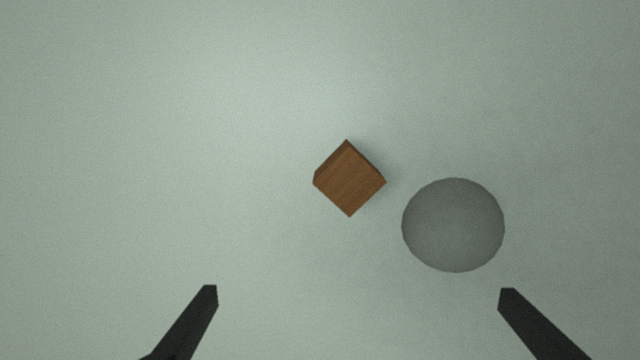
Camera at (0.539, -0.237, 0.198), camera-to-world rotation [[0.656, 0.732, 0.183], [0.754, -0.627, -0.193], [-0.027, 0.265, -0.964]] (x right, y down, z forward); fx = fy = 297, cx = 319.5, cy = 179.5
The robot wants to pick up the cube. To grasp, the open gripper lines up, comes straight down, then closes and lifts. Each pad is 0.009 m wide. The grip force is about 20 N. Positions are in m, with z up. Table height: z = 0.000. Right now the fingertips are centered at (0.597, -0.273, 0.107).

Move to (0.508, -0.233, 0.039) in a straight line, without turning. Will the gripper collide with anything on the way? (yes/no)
no
